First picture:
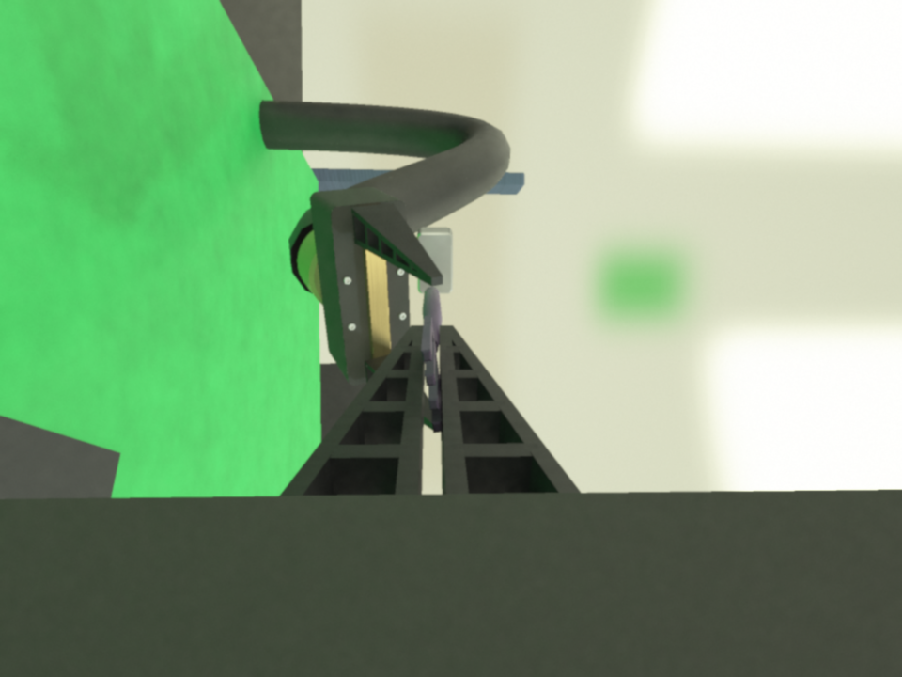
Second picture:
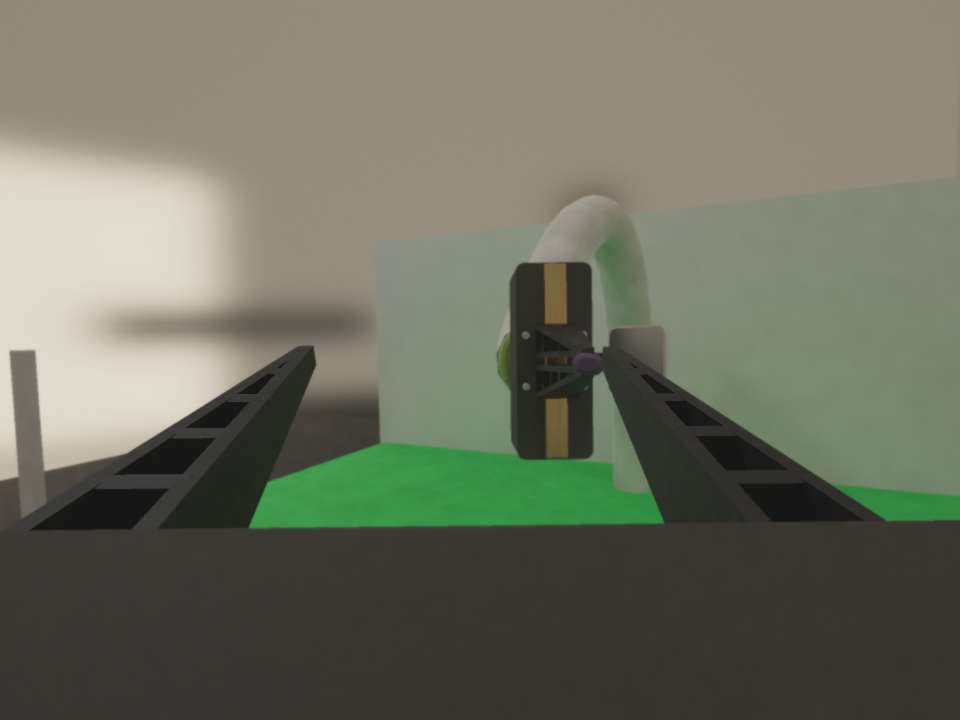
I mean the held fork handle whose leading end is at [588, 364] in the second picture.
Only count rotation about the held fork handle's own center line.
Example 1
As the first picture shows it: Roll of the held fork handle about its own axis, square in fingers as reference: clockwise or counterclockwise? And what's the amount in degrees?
counterclockwise, 8 degrees

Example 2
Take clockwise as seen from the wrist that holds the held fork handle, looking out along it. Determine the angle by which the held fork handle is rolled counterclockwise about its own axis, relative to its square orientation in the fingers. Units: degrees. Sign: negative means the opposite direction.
8
